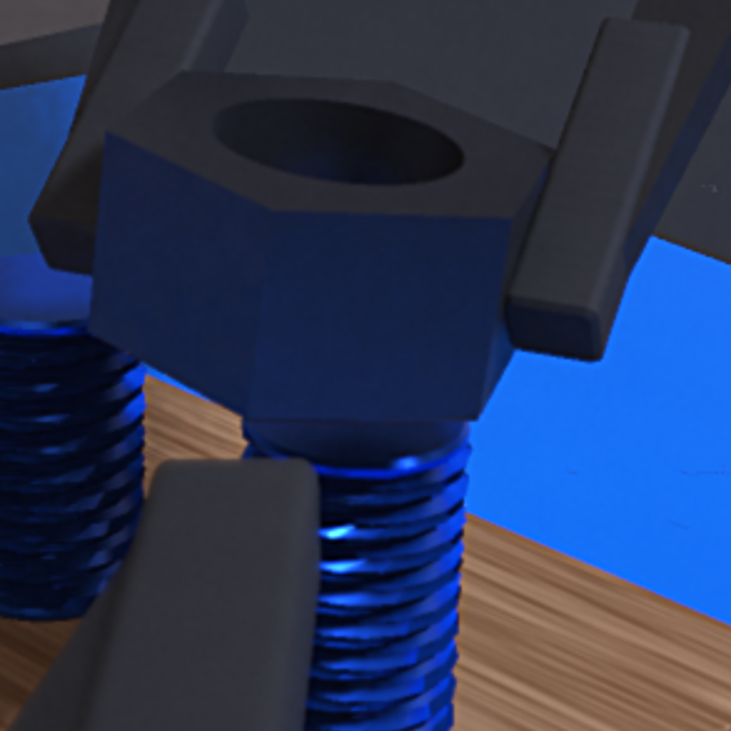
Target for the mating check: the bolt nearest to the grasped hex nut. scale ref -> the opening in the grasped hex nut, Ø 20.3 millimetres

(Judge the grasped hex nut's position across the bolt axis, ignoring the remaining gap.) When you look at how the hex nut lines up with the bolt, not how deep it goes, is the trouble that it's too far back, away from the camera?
No
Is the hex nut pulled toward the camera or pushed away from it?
pulled
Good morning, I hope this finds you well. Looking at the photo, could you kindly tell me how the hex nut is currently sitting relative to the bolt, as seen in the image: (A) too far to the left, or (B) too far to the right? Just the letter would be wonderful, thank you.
A
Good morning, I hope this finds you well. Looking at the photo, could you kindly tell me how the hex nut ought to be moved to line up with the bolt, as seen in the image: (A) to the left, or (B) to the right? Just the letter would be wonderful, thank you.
B
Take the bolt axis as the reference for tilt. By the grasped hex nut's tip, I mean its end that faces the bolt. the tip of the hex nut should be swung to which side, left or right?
right
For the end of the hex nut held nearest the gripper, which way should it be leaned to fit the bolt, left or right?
left
